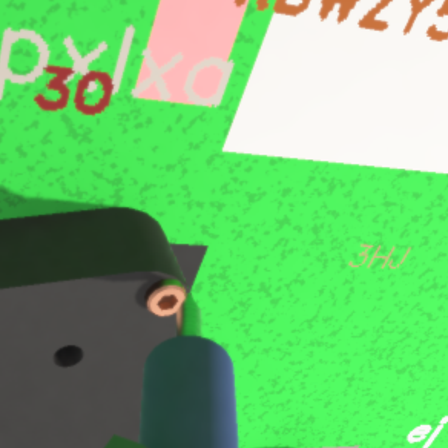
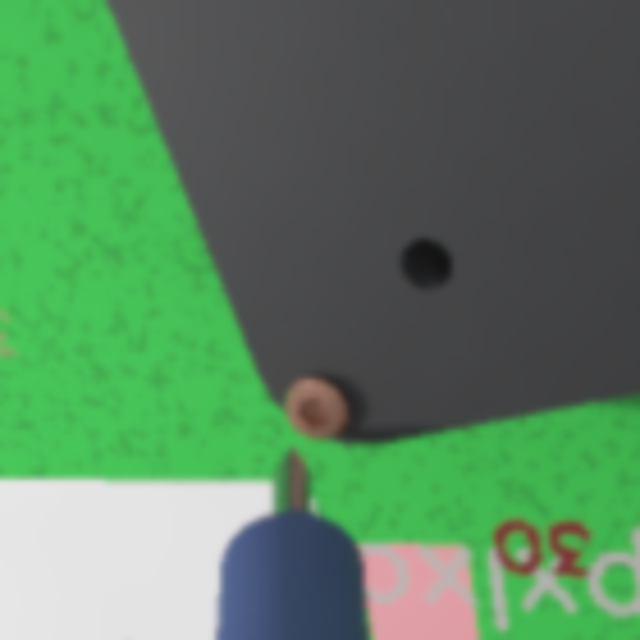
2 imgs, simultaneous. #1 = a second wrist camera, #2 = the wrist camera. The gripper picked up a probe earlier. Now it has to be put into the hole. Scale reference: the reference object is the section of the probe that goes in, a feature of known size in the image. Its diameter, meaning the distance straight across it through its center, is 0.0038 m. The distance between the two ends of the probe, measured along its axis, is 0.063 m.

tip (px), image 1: (188, 294)
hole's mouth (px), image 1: (68, 356)
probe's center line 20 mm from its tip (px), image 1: (188, 368)
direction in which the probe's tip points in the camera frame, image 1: [0.00, -0.62, 0.79]
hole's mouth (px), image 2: (426, 264)
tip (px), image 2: (292, 447)
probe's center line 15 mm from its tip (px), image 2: (292, 532)
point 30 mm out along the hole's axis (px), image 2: (311, 390)
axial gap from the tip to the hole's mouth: 3 mm
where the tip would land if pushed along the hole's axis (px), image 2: (305, 432)
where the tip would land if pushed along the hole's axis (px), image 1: (182, 279)
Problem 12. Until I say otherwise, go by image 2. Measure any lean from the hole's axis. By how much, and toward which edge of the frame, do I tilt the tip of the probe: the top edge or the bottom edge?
4° toward the bottom edge
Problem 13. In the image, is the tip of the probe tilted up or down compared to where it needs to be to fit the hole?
up
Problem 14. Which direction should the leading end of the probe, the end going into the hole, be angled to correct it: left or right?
right
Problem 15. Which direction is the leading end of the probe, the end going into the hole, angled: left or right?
left
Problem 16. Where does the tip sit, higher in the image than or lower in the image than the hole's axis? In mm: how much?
20 mm lower
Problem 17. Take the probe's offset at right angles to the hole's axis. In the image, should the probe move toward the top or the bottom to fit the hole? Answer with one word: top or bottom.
top
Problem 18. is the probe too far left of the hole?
yes
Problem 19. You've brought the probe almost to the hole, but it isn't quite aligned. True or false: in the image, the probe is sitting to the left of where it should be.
True
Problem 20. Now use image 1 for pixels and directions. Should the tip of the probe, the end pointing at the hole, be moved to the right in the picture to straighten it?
No
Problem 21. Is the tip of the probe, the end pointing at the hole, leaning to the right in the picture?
Yes
